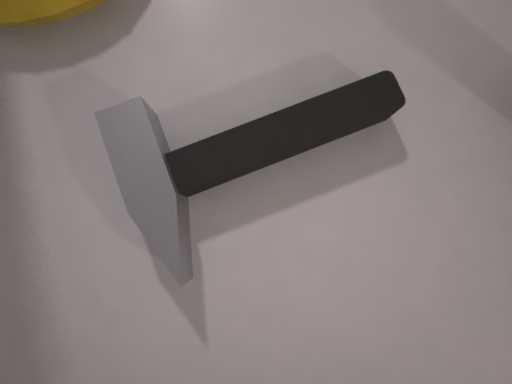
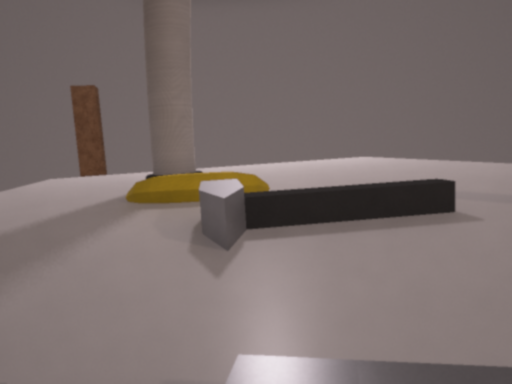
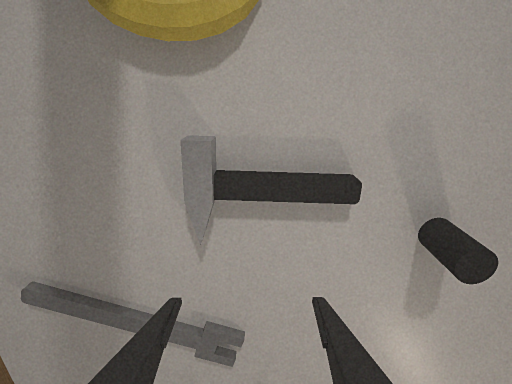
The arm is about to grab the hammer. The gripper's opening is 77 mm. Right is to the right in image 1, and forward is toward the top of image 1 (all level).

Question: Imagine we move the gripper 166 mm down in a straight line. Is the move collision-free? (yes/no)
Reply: no
